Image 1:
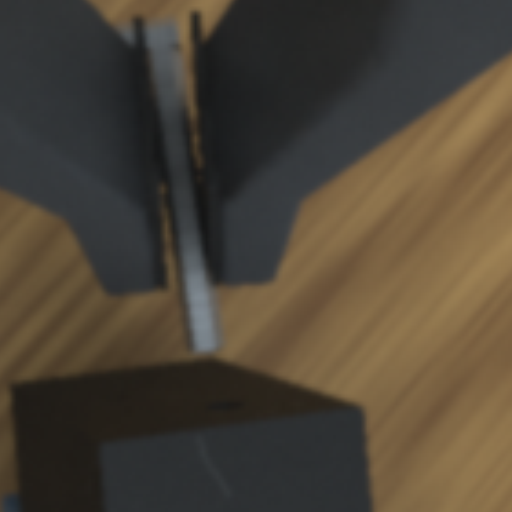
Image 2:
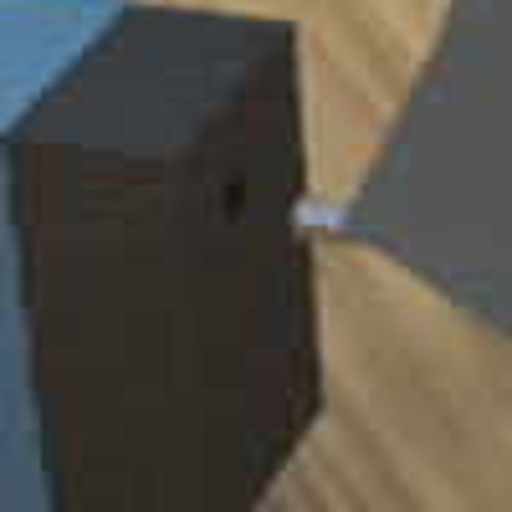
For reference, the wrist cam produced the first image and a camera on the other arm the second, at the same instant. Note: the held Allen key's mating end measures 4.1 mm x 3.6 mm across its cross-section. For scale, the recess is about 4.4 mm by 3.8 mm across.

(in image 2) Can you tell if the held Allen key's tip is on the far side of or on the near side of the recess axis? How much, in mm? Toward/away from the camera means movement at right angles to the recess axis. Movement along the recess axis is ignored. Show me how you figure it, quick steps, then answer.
Image 2: leading end at (298, 218), recess at (234, 196)
Image 1: leading end at (206, 350), recess at (224, 405)
Let g be the gap along the axis, d the offset away from image 2's camera, and s the offset downward in image 2
s ≈ 1.2 mm
In image 2 it looks 6.0 mm out along the axis: 0.93 g + 0.37 d = 6.0
In image 1 it looks -1.5 mm across the axis (right is positive): -0.98 d + 0.2 s = -1.5
Solving: g = 5.7 mm, d = 1.8 mm
=> Far side, 1.8 mm

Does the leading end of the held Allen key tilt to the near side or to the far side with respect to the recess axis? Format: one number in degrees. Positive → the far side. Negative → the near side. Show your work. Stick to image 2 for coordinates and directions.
If it were straight, the held Allen key would be seen about 69° from end-on
It's seen about 72° from end-on
Its rear end leans 72 - 69 = 3° to the far side, so its leading end points to the near side
=> -3

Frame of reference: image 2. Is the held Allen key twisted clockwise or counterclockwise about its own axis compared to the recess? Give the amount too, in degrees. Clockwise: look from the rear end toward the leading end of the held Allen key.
Clockwise, 19°
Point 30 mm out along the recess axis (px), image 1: (200, 123)
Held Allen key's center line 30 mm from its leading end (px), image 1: (164, 74)
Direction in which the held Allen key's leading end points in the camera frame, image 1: [0.15, 0.99, -0.01]
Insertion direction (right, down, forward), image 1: [0.09, 1.00, -0.02]
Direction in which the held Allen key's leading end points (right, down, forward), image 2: [-0.97, -0.11, 0.24]
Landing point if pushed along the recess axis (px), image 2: (239, 210)
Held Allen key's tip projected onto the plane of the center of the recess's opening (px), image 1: (210, 404)

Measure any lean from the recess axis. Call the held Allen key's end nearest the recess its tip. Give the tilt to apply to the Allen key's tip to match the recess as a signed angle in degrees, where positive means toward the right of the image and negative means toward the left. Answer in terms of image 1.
-3°

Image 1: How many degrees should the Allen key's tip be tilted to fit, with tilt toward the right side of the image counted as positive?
-3°
